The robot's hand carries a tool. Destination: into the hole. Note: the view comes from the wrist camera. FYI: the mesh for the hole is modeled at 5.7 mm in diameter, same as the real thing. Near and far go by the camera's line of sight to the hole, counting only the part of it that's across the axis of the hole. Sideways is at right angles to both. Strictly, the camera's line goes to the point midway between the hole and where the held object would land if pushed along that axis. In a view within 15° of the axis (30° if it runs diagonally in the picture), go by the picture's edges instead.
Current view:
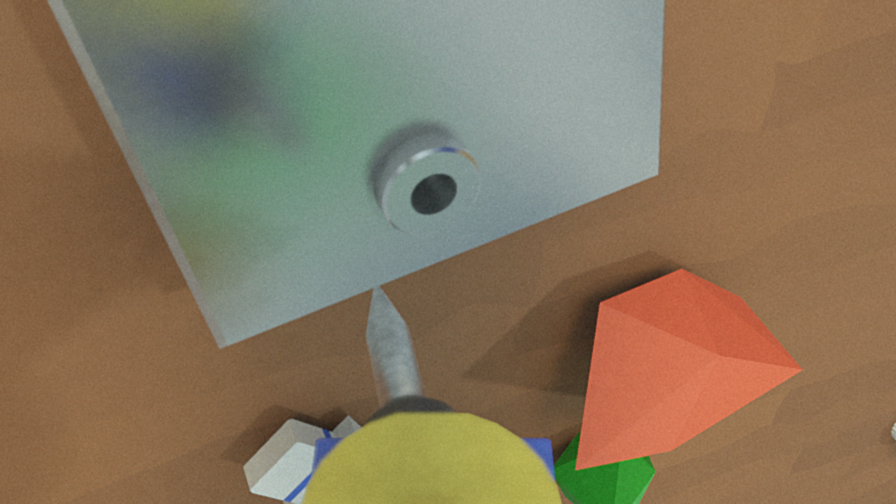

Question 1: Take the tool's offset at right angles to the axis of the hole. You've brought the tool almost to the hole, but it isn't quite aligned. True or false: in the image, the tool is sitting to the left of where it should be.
True
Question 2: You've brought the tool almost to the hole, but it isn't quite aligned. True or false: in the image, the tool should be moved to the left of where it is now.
False
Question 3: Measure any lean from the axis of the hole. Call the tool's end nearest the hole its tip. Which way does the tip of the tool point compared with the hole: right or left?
Right
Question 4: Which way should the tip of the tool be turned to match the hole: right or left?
Left
